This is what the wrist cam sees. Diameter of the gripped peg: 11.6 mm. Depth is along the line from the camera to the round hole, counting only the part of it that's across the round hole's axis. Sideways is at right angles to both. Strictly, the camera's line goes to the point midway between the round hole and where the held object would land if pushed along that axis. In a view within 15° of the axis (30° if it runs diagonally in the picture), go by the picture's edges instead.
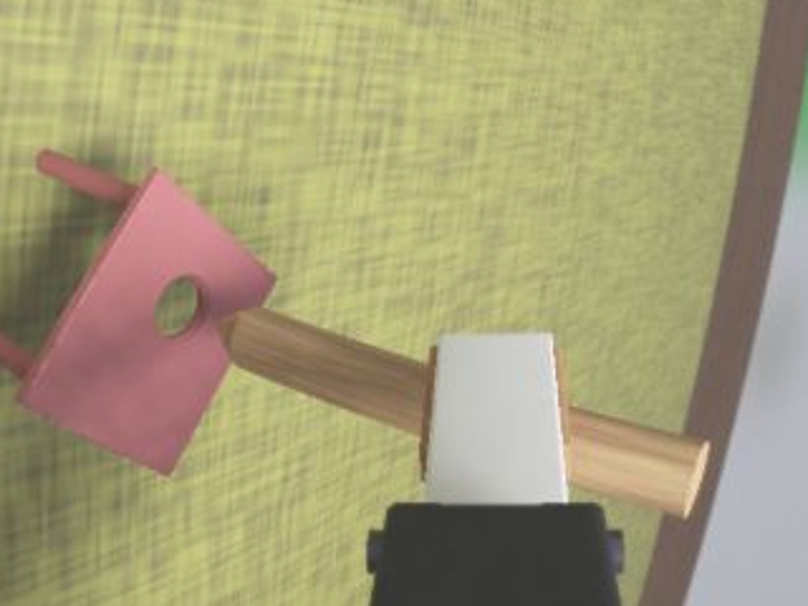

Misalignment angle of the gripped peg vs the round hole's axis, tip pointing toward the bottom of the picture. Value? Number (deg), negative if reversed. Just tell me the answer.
3
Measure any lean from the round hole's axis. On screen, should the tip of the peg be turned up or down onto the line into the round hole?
up
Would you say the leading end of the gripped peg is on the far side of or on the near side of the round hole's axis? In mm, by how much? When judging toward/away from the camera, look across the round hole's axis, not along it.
far side, 0.1 mm
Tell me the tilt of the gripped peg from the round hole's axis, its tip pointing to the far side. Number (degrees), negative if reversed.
-4
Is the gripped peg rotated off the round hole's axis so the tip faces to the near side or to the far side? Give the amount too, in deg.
near side, 4°
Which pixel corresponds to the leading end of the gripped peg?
[220, 325]
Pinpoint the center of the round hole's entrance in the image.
[182, 308]
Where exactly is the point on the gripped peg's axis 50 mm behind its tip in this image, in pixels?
[472, 415]
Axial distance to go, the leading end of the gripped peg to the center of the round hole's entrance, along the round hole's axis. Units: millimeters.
9.8 mm
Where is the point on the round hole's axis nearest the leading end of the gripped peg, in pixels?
[219, 326]
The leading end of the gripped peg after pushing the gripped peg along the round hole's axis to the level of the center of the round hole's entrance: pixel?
[183, 308]
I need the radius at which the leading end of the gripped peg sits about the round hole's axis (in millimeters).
0.2 mm
